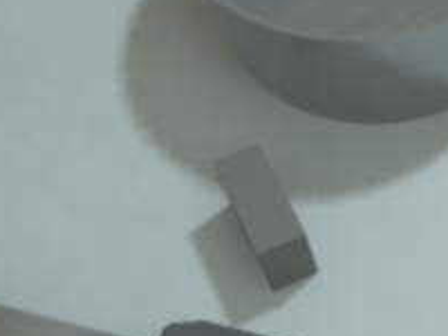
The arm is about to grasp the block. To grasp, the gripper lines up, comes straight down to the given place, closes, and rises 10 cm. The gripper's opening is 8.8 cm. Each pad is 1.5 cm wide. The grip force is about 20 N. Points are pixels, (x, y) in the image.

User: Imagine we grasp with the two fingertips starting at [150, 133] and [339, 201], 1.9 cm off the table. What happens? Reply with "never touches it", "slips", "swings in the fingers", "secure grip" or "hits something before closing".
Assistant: slips
